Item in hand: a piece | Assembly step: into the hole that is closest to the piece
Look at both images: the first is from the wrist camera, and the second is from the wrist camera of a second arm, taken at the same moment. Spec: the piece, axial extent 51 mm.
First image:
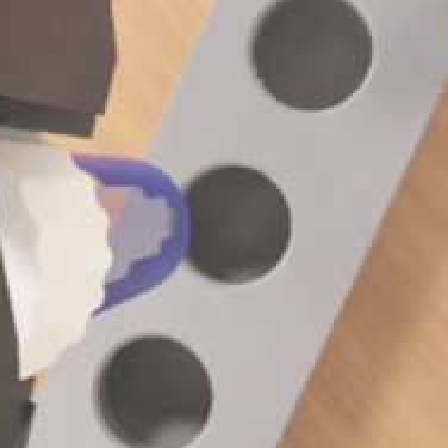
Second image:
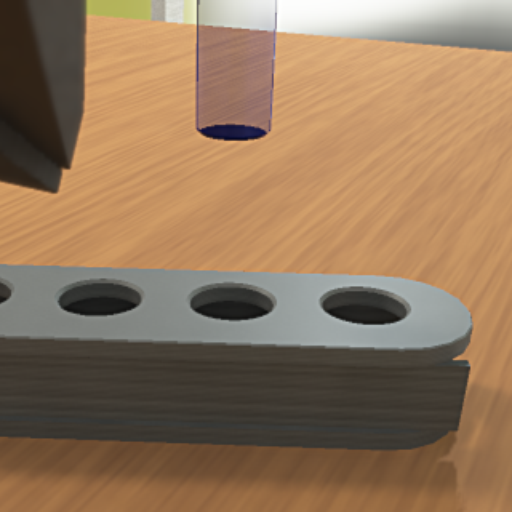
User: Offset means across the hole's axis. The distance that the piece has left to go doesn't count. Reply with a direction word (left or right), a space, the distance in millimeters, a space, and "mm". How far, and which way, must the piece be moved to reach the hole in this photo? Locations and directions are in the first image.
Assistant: right 6 mm

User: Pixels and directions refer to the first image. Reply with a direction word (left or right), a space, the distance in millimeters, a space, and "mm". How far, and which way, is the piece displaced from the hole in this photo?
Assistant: left 6 mm

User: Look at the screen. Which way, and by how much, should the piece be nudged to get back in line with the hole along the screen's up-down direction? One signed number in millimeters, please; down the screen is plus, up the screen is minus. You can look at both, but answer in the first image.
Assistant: +2 mm

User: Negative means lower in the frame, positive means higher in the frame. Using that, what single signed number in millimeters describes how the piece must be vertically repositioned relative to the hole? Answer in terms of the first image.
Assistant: -2 mm
